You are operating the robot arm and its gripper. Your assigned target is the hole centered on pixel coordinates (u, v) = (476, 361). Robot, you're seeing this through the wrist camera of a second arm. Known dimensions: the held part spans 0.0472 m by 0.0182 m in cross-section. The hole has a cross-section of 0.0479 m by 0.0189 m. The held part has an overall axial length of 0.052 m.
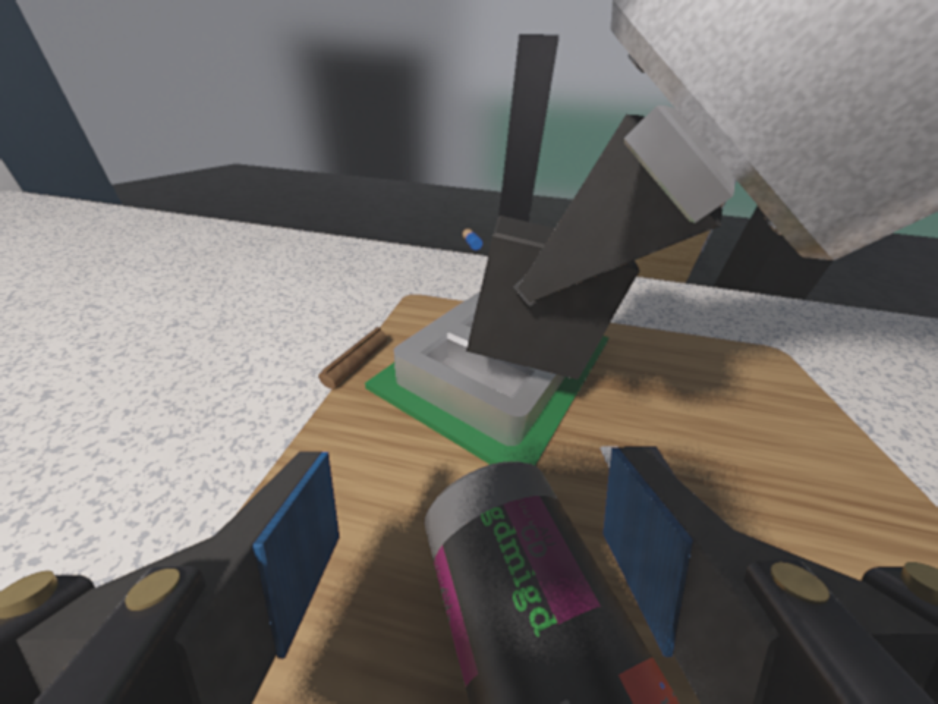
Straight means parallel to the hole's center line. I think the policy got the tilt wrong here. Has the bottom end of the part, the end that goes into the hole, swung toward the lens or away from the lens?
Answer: away

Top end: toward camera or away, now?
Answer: toward

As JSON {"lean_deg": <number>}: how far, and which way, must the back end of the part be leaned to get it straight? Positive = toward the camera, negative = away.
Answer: {"lean_deg": -4}

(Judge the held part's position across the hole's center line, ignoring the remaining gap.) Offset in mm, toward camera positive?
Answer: 8.0 mm

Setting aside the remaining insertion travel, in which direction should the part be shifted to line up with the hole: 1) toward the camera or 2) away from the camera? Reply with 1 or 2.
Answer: 2

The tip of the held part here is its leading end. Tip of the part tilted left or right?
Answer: Left

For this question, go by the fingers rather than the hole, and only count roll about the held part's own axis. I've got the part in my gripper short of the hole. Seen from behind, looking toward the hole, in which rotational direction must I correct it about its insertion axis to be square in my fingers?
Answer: Clockwise

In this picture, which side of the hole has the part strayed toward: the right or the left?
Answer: It has strayed toward the right.

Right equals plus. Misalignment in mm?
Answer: 19.8 mm

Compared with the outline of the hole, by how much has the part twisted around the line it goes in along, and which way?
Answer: Anticlockwise, 25°.

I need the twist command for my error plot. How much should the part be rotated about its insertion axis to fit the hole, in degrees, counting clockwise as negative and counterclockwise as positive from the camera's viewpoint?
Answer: -25°
